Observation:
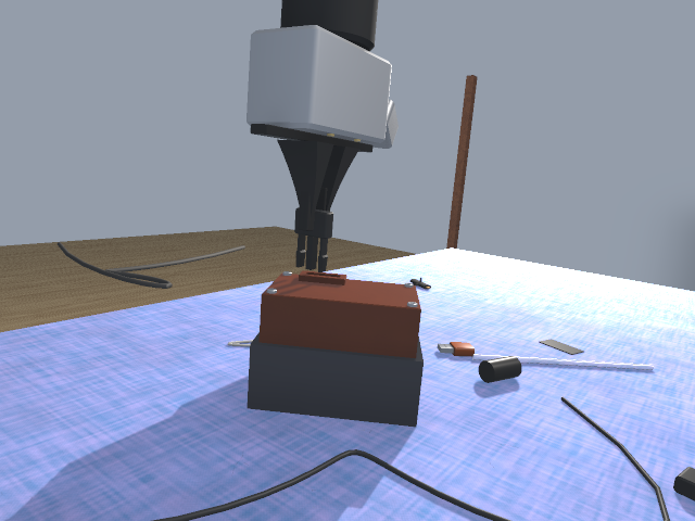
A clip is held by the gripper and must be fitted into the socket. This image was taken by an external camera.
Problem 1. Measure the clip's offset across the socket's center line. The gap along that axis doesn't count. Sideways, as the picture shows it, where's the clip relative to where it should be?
Too far left
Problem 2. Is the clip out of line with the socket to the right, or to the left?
left
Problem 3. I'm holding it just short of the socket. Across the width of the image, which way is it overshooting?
To the left.
